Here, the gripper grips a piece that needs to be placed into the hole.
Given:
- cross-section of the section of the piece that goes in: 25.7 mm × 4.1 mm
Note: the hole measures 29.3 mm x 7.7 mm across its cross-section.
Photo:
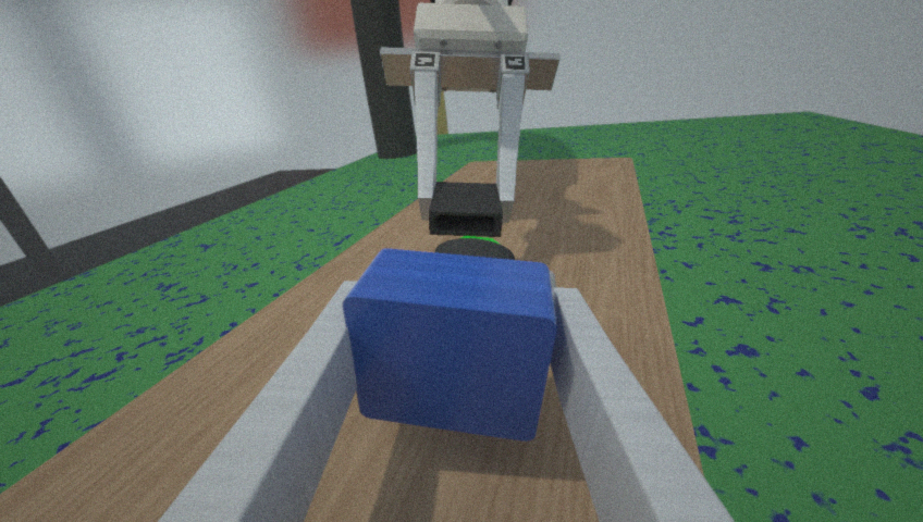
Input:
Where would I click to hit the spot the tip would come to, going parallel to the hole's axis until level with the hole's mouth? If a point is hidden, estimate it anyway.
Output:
x=477, y=227

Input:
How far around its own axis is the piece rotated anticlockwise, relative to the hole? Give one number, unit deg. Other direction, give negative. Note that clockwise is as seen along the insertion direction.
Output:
0

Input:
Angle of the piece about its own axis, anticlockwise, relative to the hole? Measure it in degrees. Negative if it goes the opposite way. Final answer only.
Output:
0

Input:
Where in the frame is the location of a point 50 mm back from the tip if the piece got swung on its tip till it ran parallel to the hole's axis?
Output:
x=482, y=308

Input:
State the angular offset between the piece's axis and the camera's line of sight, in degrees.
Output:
26 degrees

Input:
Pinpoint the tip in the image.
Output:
x=478, y=239

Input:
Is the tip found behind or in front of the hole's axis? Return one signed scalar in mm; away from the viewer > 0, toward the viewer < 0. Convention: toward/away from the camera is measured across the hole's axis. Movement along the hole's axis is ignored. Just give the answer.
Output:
1.7

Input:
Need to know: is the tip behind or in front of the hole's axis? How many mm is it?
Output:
behind, 1.7 mm

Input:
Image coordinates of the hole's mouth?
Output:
x=465, y=224

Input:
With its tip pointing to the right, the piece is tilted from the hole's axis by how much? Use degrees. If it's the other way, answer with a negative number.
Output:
7

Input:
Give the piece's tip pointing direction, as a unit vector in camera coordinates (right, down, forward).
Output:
[0.14, -0.48, 0.87]

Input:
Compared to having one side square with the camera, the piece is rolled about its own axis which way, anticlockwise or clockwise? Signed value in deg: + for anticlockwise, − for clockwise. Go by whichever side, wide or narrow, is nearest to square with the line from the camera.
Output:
9

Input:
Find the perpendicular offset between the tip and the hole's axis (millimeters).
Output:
5.9 mm
